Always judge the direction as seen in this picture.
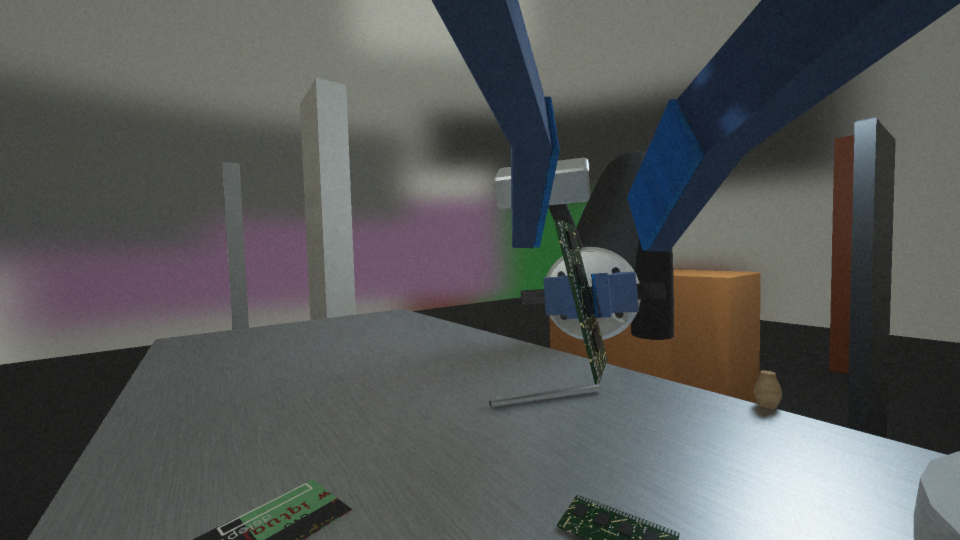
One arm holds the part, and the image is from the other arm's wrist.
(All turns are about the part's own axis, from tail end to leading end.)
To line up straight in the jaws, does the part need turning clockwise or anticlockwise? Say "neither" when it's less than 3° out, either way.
clockwise

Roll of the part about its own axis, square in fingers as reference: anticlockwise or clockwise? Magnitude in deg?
anticlockwise, 9°
